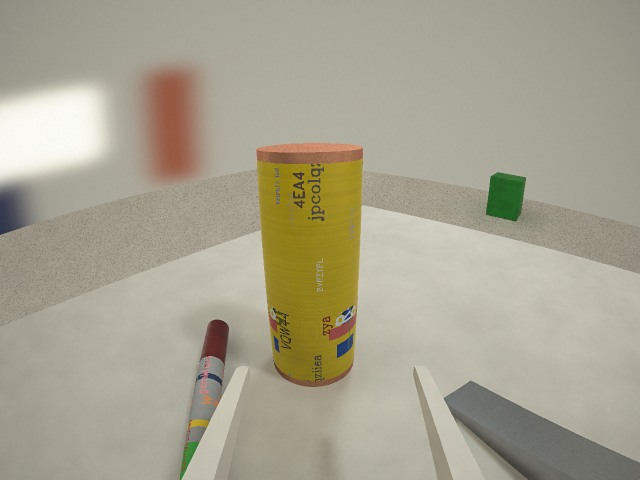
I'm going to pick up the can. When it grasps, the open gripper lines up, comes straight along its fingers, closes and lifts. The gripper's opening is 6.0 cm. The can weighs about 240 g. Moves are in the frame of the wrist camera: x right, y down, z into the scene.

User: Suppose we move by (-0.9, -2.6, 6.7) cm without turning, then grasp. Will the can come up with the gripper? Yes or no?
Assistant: Yes

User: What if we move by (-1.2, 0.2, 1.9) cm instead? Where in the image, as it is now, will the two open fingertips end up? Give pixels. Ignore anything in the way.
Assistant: (233, 355) and (374, 358)

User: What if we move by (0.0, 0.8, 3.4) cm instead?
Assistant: (265, 358) and (393, 358)

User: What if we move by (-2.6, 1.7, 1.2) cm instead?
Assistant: (198, 390) and (340, 398)

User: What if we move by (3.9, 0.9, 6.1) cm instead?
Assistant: (344, 342) and (448, 338)

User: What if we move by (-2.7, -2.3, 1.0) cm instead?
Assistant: (188, 301) and (340, 305)

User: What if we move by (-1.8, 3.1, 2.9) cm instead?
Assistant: (228, 403) and (354, 408)

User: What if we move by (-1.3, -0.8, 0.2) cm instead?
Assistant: (217, 345) and (380, 348)

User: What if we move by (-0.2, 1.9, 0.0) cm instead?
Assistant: (248, 413) and (405, 413)
